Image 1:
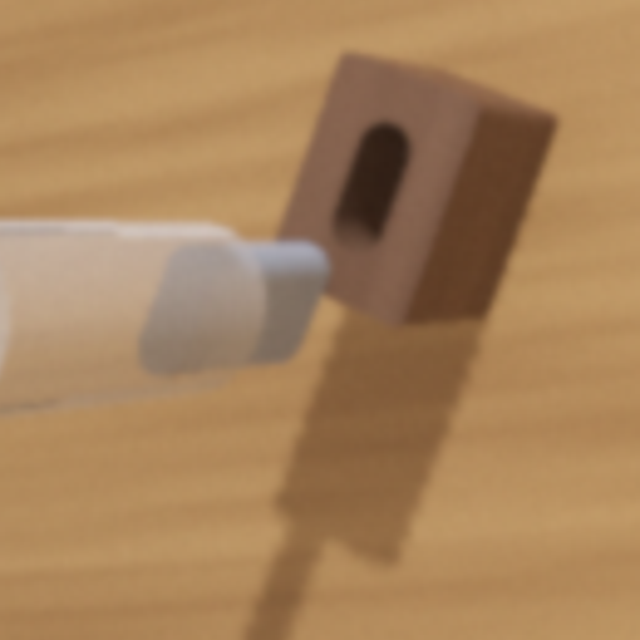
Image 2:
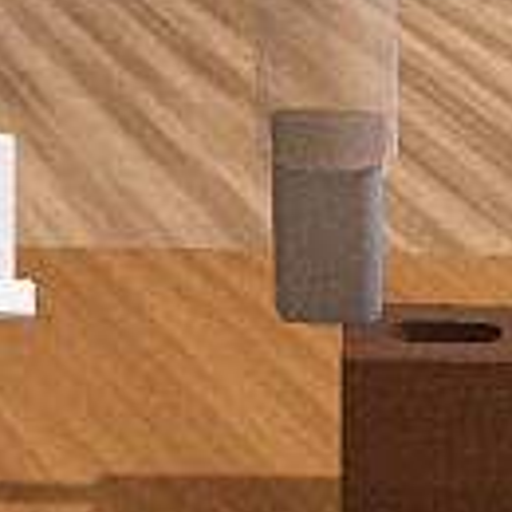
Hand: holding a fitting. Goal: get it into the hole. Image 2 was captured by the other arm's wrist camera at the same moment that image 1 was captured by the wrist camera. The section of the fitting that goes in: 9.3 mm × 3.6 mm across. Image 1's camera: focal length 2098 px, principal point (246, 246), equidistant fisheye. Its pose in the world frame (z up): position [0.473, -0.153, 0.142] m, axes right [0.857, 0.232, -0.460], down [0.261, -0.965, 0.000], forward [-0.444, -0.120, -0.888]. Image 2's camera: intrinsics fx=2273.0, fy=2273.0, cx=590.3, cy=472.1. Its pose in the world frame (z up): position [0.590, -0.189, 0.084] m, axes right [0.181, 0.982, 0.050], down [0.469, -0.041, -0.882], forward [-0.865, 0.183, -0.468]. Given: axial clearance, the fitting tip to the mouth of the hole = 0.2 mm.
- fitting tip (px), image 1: (297, 304)
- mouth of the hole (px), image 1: (371, 187)
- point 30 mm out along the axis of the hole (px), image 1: (167, 175)
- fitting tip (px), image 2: (328, 316)
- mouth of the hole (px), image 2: (445, 332)
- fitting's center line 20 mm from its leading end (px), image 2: (326, 94)
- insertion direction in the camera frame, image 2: [-0.05, 0.88, 0.47]
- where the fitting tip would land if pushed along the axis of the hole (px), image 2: (328, 318)
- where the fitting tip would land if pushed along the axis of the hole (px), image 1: (298, 304)

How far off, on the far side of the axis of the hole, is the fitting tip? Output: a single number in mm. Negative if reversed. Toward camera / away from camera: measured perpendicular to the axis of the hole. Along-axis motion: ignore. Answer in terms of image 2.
2.4

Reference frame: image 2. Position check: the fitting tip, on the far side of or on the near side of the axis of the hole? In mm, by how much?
far side, 2.4 mm

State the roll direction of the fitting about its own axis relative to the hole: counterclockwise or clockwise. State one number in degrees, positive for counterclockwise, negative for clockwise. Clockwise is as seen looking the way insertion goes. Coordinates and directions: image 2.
-2

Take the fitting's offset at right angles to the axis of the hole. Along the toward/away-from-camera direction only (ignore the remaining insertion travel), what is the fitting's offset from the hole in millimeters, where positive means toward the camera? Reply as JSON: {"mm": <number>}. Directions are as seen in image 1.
{"mm": -5.9}

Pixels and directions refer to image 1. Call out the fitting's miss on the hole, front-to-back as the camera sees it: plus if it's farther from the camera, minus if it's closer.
+5.9 mm
